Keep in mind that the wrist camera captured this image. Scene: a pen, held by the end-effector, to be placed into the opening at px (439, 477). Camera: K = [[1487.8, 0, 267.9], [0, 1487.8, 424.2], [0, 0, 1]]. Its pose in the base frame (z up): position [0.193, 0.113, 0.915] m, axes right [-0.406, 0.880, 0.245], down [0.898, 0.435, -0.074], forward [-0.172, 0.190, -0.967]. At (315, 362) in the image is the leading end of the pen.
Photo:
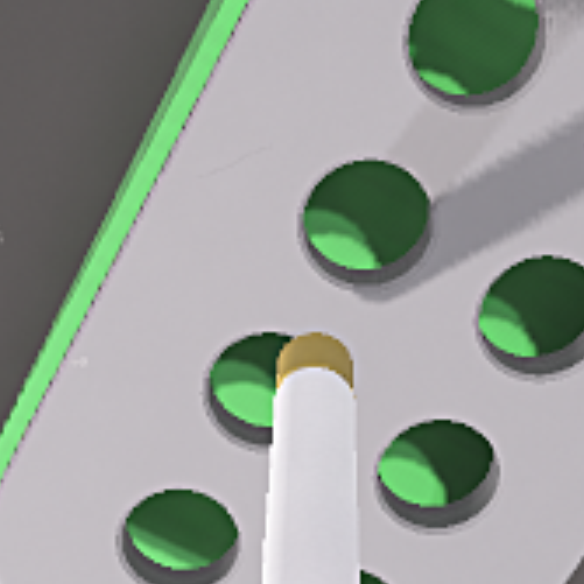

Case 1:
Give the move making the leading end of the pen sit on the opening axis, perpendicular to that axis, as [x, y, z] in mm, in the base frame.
[9.5, 23.4, -6.0]

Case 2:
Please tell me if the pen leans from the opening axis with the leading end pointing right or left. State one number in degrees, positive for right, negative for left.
+2

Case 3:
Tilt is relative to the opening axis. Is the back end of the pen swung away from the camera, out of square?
Yes

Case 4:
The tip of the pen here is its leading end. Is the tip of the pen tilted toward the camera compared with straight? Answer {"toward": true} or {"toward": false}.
{"toward": true}

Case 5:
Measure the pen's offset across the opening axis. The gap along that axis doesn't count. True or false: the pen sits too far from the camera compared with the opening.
False

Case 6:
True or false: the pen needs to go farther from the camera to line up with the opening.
True

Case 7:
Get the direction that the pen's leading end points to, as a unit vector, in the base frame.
[-0.58, 0.00, -0.81]

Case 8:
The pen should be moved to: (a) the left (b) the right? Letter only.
b
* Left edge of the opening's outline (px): (378, 485)
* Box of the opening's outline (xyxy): [379, 422, 499, 530]
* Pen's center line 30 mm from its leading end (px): (312, 512)
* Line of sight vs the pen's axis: 25 degrees
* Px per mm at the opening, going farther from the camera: 7.5
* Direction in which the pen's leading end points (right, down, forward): [0.04, -0.47, 0.88]
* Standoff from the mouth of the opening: 15.3 mm
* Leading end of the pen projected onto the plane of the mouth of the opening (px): (313, 311)
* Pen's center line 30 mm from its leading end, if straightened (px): (321, 497)
